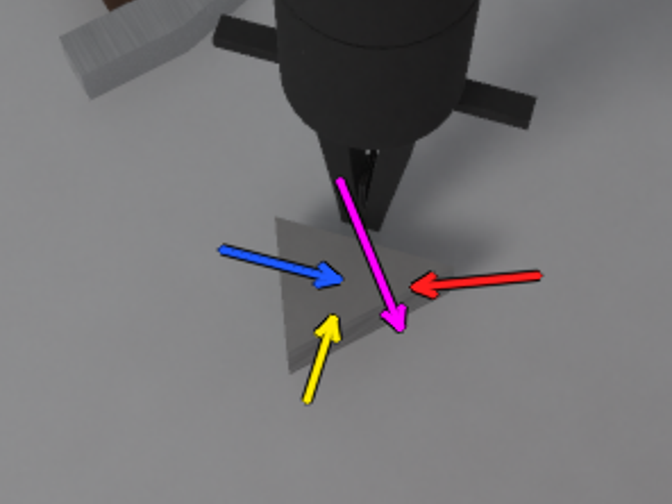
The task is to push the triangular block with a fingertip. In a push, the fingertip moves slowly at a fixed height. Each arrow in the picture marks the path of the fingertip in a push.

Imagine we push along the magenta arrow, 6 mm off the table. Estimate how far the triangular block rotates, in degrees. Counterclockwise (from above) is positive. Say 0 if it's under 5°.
-33
